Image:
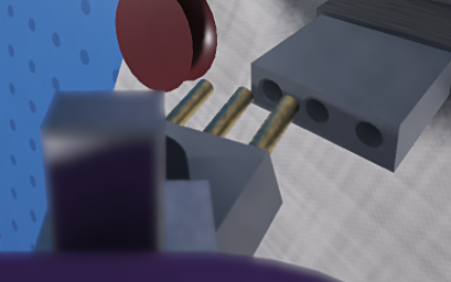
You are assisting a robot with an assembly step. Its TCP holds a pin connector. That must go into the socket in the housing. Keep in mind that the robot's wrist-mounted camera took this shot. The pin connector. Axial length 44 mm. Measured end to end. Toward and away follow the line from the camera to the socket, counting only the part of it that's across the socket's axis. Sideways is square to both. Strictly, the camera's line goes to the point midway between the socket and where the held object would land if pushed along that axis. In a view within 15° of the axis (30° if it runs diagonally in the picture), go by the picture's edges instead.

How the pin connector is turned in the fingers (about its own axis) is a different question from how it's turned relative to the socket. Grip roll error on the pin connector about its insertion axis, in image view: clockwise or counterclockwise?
counterclockwise
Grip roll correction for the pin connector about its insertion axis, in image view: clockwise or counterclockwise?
clockwise
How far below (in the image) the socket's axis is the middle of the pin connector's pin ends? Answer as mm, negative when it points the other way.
-13
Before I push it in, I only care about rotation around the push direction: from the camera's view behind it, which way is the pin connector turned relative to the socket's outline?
Counterclockwise
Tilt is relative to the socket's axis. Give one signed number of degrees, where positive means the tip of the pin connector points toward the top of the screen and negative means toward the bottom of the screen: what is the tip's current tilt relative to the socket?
10.5
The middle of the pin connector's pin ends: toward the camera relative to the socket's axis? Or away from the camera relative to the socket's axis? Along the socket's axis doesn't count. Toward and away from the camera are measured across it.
Away
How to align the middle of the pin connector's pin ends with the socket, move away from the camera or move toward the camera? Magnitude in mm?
Toward, 10 mm
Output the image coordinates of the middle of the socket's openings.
x=315, y=112
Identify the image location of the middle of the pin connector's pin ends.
x=245, y=94
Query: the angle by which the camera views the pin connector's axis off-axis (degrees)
50.5°
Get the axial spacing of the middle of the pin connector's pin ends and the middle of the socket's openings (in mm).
4 mm
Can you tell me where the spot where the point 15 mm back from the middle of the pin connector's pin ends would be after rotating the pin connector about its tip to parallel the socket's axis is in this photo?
x=205, y=124
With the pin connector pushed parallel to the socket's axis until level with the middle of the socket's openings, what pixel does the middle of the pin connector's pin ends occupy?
x=255, y=87
